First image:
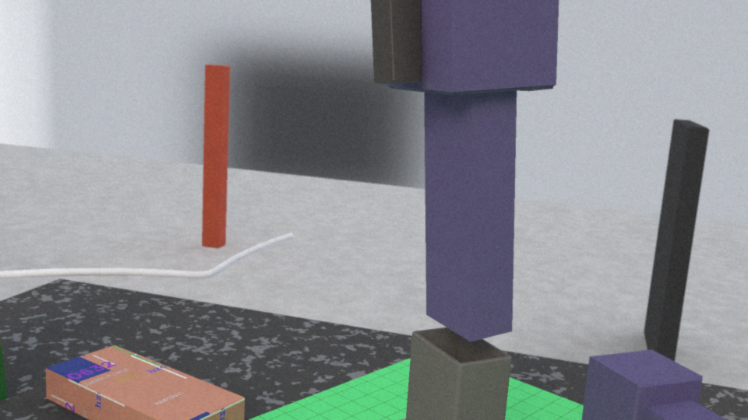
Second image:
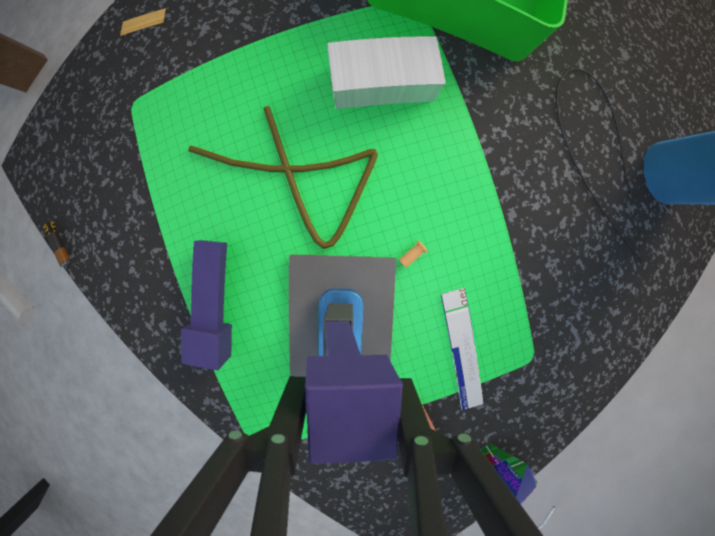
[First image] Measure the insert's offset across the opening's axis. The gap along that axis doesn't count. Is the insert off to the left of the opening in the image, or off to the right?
It's off to the right.

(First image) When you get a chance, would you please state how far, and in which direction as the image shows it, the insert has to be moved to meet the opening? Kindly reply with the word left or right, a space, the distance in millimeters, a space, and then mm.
left 1.8 mm

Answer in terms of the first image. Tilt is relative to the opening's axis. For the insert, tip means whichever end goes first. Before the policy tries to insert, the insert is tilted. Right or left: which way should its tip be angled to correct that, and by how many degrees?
Left, 4.6 degrees

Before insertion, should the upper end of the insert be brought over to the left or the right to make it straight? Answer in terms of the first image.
right

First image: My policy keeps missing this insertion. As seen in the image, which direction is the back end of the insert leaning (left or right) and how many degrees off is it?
Left, 4.6 degrees

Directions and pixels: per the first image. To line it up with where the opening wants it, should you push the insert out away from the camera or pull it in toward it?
Push out

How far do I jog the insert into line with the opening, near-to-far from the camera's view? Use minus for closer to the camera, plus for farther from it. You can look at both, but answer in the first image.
+2.3 mm

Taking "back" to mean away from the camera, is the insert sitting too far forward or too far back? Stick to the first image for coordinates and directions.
too far forward

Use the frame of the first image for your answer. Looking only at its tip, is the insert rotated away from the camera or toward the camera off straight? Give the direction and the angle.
Away from the camera, 3.2°
